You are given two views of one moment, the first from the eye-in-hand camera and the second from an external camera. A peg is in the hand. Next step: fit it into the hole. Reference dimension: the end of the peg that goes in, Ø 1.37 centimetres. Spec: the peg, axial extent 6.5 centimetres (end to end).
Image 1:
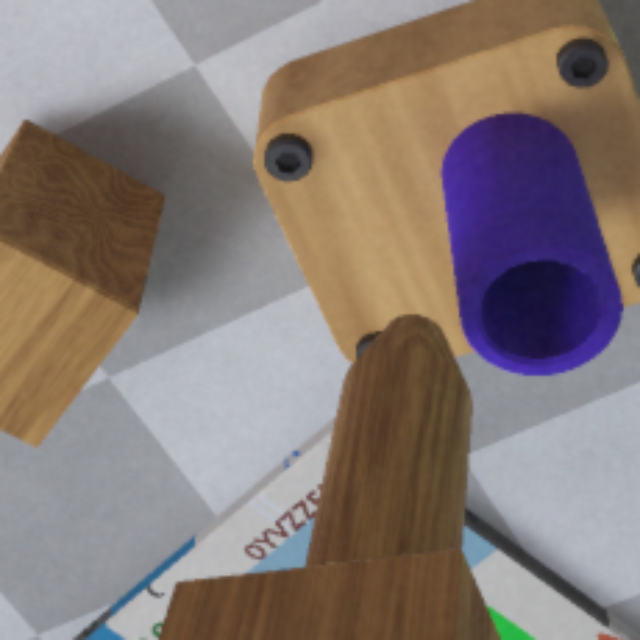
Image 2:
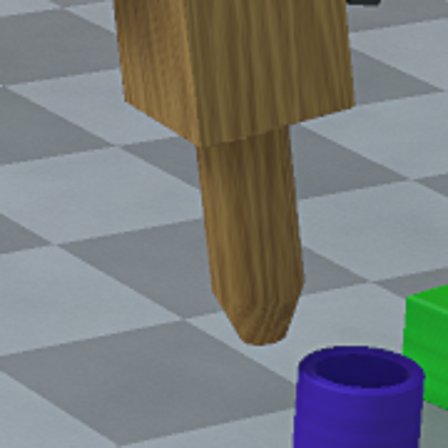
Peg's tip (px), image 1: (415, 339)
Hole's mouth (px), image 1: (541, 313)
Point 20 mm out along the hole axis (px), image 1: (575, 462)
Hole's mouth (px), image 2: (361, 368)
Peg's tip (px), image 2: (263, 335)
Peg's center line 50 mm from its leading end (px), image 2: (229, 13)
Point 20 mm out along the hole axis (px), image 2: (371, 240)
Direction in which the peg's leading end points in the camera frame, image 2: [0.10, 0.93, 0.36]
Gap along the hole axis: 4.6 mm
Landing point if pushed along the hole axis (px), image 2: (261, 365)
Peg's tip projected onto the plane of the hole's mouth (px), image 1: (412, 309)

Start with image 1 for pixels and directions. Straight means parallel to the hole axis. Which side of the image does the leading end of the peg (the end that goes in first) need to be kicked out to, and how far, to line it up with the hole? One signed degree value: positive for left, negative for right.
10°

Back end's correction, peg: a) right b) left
a

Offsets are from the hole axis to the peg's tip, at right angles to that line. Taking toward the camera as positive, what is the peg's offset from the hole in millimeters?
2.9 mm

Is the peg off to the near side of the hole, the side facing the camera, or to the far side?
near

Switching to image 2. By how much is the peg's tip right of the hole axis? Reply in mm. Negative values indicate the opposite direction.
-14.7

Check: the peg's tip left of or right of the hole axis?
Left

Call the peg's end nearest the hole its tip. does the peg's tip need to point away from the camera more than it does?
no
